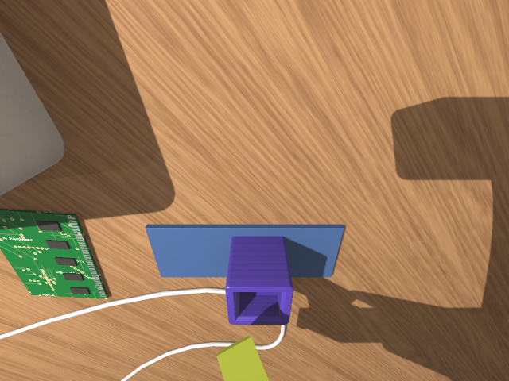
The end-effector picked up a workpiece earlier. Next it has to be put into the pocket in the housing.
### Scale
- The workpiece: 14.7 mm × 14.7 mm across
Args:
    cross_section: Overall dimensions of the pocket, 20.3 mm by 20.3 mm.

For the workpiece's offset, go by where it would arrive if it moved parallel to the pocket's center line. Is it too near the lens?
No
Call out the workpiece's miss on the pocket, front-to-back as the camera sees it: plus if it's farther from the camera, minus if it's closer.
+2 mm
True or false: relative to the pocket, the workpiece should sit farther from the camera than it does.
False
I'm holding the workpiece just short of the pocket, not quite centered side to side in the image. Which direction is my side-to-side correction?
Rightward.
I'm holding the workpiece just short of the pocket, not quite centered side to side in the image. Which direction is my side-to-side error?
Leftward.
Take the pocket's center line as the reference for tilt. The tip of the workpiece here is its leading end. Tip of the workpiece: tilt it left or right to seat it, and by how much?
Right by 26.1°
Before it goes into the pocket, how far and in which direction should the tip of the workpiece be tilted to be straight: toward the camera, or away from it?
22.9° away from the camera
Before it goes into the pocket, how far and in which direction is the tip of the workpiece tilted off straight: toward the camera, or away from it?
22.9° toward the camera
